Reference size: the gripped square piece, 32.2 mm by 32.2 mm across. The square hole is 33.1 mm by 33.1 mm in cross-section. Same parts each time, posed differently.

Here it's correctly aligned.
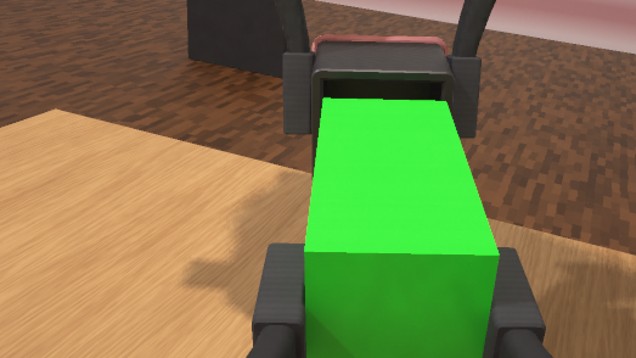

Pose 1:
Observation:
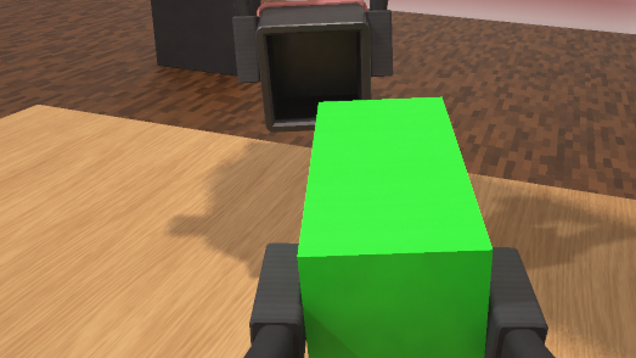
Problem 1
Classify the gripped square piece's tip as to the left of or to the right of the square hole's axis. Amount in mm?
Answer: Right, 17.4 mm
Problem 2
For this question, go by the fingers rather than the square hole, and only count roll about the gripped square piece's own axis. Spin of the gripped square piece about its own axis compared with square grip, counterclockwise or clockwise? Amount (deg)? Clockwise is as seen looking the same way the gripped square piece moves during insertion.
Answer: Counterclockwise, 4°
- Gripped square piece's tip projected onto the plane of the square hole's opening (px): (363,76)
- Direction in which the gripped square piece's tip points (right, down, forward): [0.00, -0.50, 0.86]

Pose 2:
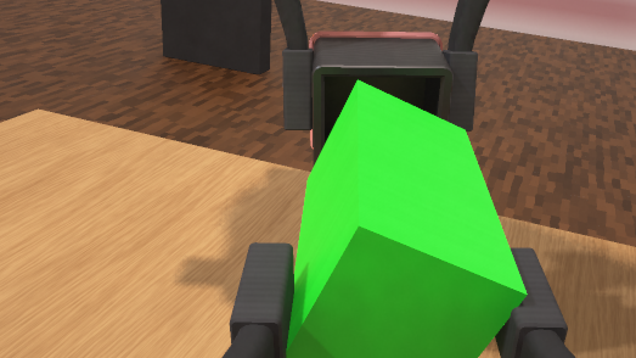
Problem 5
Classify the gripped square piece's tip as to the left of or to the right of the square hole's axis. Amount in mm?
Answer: 0.0 mm
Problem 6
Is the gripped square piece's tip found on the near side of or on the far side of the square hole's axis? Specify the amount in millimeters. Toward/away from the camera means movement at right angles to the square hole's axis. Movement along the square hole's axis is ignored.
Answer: Far side, 0.1 mm
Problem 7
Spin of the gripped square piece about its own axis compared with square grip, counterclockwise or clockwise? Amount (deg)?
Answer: Clockwise, 24°
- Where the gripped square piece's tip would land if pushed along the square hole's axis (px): (380,132)
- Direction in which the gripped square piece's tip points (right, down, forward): [0.00, -0.50, 0.86]

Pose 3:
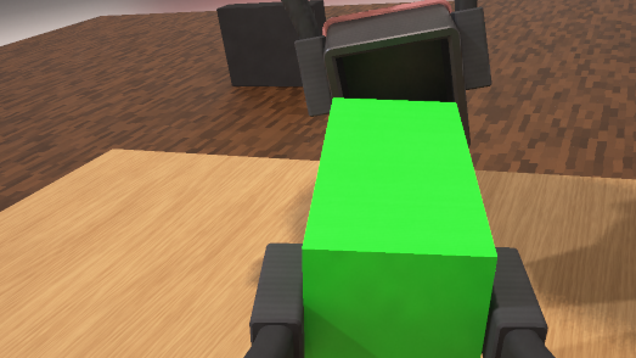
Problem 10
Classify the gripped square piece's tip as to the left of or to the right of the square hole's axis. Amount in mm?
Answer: Left, 4.5 mm
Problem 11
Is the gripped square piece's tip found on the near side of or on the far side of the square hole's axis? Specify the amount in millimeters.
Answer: Far side, 5.6 mm
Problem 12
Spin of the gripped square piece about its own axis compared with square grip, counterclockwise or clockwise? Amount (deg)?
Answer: 0°
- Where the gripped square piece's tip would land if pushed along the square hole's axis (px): (387,121)
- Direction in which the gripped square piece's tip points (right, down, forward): [0.04, -0.50, 0.86]

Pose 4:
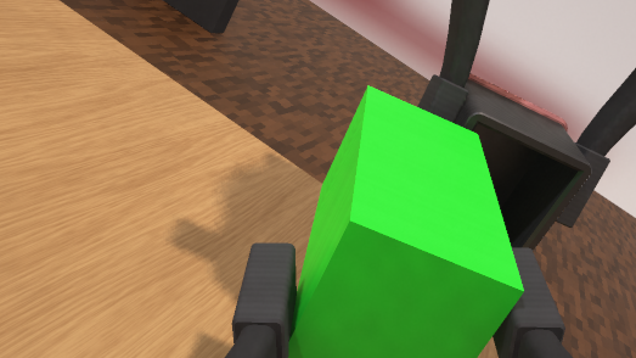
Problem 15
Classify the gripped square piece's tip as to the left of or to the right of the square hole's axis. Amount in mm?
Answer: Left, 24.3 mm
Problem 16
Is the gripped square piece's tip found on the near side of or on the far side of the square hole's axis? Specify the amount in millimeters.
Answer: Near side, 20.5 mm
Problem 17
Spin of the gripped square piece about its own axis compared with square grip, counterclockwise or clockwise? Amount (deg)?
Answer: Clockwise, 22°
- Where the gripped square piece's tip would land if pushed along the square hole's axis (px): (397,158)
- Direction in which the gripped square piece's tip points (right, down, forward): [0.06, -0.48, 0.88]

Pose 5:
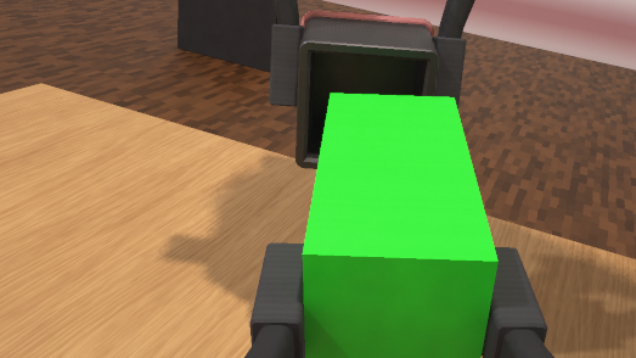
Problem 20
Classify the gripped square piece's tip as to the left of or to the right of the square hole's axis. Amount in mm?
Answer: Right, 6.2 mm
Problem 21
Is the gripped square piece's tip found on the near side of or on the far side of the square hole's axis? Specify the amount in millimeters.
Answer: Far side, 4.0 mm
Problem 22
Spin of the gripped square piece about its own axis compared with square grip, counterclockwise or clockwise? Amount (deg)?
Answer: 0°
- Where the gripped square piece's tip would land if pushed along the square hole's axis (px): (386,123)
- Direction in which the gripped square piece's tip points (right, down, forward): [0.03, -0.53, 0.85]

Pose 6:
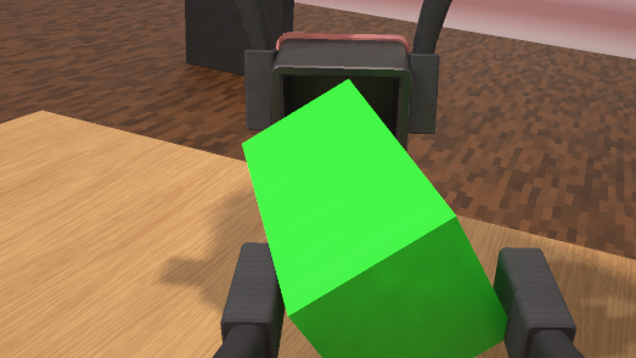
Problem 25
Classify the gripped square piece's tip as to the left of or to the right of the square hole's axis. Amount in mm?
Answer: Left, 4.0 mm
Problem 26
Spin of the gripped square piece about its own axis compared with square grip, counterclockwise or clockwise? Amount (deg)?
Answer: Counterclockwise, 29°
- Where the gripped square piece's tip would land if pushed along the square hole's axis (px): (327,133)
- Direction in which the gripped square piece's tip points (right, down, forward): [-0.26, -0.49, 0.83]

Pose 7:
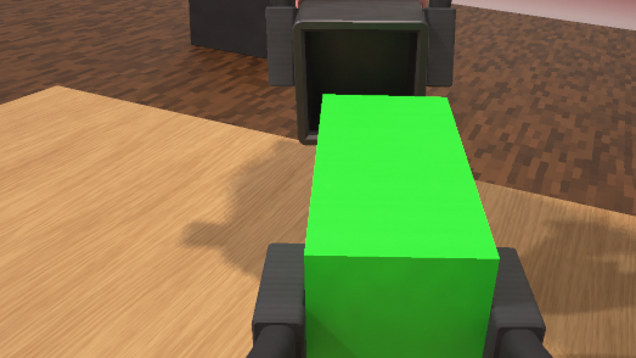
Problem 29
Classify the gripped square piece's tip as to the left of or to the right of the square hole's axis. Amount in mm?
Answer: Right, 5.2 mm
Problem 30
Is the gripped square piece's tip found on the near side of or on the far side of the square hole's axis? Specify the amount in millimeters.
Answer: Far side, 8.2 mm
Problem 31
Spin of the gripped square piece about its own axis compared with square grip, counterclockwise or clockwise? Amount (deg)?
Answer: 0°
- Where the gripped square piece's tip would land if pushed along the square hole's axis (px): (378,110)
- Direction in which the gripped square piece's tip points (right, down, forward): [0.00, -0.52, 0.85]
